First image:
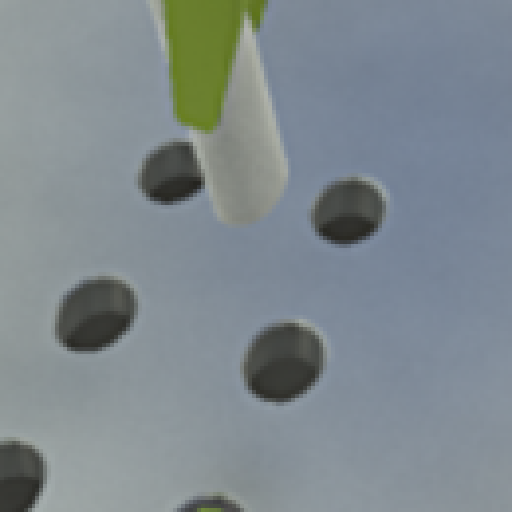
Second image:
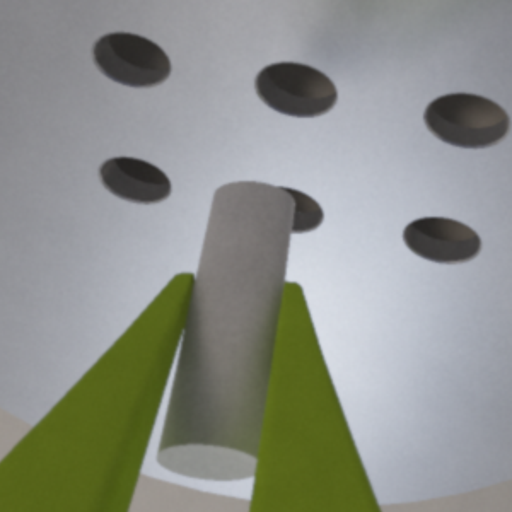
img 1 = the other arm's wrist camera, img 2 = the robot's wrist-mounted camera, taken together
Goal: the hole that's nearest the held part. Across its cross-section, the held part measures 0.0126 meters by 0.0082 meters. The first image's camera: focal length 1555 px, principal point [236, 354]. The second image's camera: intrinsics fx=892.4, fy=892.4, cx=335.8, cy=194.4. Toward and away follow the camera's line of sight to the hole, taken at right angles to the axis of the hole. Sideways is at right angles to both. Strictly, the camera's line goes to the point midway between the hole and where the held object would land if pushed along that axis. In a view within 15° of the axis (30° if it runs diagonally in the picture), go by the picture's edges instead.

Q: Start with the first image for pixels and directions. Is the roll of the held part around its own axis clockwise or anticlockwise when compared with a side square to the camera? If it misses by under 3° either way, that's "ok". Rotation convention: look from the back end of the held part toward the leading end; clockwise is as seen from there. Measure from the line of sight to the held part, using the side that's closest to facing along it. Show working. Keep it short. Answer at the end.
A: Across its leading end, its midline runs from [217, 183] to [283, 189]
Square to the camera, that would run from [216, 196] to [284, 176]
So it's rolled about 29° clockwise
=> clockwise
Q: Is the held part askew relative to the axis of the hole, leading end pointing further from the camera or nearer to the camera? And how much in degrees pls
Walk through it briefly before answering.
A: Leading end at [250, 186]
10 mm back along its center line: [232, 124]
If it were straight, that would be at [251, 118]
The difference has a component of 5.5 px nearer to the camera
At about 5.68 px/mm, that's 5.5 / 5.68 = 1.0 mm
Its back end leans asin(1.0 / 10) = 6° that way, so its leading end points further from the camera
=> further, 6°
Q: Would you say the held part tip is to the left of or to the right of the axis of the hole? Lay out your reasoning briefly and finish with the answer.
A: Leading end at [250, 186], hole at [284, 359]
Gap along the axis ≈ 28.2 mm
Pushed straight in, it lands at [246, 352]
Its miss has a component of 38.5 px to the left
Scale that way ≈ 7.75 px/mm
Offset = 38.5 / 7.75 = 5.0 mm
=> left
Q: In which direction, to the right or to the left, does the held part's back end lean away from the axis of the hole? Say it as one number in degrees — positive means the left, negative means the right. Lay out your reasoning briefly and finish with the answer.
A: Leading end at [250, 186]
10 mm back along its center line: [232, 124]
If it were straight, that would be at [251, 118]
The difference has a component of 18.7 px to the left
At about 8.99 px/mm, that's 18.7 / 8.99 = 2.1 mm
Its back end leans asin(2.1 / 10) = 12° that way, so its leading end points to the right
=> 12
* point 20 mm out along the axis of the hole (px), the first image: [290, 246]
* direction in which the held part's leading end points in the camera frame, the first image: [0.20, 0.60, 0.78]
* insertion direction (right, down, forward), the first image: [-0.01, 0.68, 0.73]
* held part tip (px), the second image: [254, 200]
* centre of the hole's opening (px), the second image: [295, 90]
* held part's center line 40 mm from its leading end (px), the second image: [215, 429]
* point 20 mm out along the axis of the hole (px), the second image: [267, 145]
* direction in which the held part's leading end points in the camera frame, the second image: [0.05, -0.69, 0.72]
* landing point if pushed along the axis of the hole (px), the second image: [295, 115]
